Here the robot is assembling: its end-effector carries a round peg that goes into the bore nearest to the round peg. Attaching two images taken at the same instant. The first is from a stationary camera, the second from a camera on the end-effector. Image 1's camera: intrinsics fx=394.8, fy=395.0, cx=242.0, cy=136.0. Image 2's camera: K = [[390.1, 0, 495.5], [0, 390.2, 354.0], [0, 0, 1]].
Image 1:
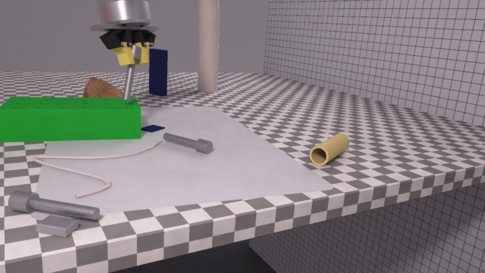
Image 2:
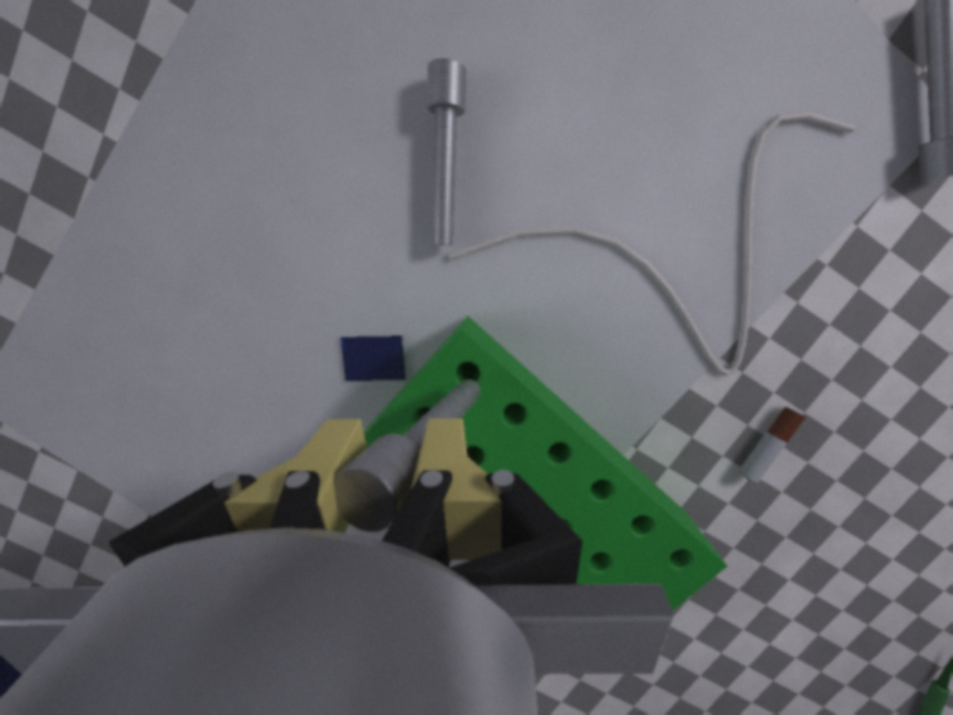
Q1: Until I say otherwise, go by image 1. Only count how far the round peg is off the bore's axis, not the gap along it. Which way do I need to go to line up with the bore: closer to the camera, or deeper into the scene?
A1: Closer to the camera.

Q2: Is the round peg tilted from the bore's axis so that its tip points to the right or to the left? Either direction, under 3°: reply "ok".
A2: left

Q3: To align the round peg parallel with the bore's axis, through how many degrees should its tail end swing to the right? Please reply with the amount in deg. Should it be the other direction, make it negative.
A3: -9

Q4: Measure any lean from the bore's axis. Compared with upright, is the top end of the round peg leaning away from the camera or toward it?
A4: away

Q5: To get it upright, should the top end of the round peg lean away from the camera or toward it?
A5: toward
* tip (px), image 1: (126, 99)
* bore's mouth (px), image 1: (128, 107)
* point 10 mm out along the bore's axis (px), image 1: (128, 100)
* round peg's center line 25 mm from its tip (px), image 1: (128, 81)
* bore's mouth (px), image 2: (467, 374)
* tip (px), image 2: (469, 390)
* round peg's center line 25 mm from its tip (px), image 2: (445, 414)
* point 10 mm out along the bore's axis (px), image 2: (466, 381)
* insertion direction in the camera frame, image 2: [0.00, -0.23, 0.97]
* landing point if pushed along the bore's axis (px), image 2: (470, 383)
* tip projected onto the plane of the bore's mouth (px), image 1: (126, 106)

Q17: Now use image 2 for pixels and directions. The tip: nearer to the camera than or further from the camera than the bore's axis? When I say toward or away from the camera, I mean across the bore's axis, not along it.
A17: further

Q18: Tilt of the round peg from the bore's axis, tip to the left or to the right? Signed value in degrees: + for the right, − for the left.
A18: 14
